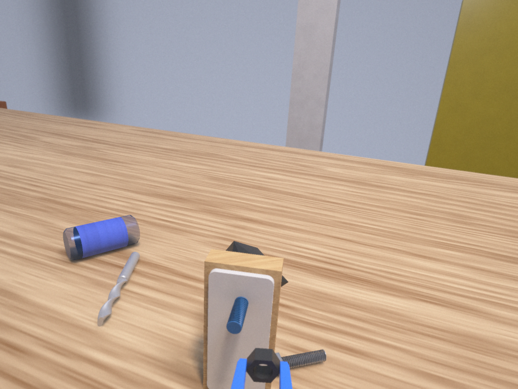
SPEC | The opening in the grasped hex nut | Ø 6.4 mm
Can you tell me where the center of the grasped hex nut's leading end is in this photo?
(263, 358)
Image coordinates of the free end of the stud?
(233, 328)
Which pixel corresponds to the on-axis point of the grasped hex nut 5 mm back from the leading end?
(262, 371)
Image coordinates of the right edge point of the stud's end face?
(241, 330)
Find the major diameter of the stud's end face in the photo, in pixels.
16
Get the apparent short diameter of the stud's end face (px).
12
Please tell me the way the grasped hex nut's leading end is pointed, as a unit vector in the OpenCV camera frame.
[0.06, -0.37, 0.93]
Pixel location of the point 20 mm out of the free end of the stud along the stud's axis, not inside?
(220, 371)
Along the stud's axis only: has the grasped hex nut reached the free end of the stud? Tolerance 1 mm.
no
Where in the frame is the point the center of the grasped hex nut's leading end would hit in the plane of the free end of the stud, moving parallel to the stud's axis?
(267, 334)
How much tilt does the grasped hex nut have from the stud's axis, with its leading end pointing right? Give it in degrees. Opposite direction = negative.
-5
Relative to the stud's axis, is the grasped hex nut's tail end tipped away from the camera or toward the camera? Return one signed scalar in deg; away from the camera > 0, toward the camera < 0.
2
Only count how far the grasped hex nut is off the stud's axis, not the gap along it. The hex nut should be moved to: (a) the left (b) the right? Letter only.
a
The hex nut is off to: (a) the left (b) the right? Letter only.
b
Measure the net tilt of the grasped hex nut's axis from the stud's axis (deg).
6
